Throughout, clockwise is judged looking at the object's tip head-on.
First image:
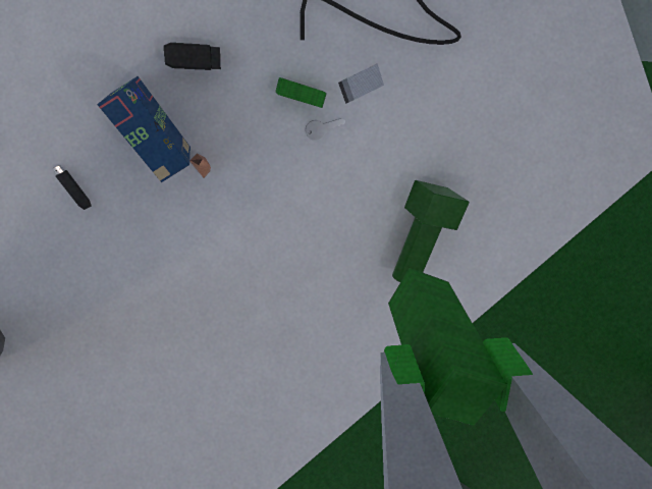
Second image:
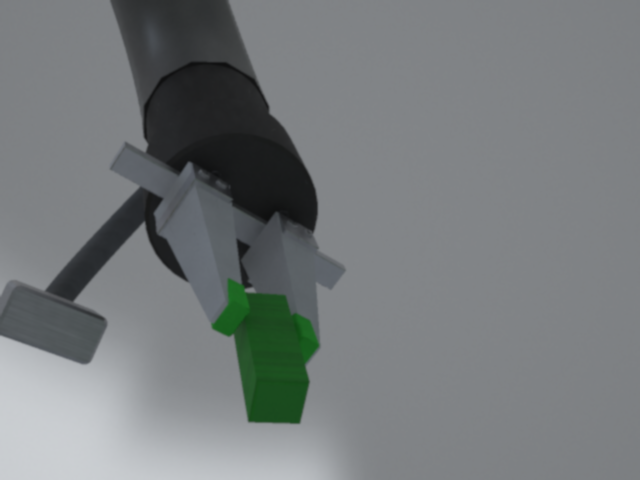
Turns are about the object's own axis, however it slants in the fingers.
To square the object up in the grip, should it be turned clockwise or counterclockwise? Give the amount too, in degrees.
clockwise, 26°
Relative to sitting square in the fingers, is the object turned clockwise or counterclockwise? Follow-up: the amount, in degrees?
counterclockwise, 26°
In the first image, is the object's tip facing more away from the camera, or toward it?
away
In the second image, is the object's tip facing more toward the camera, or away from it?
toward
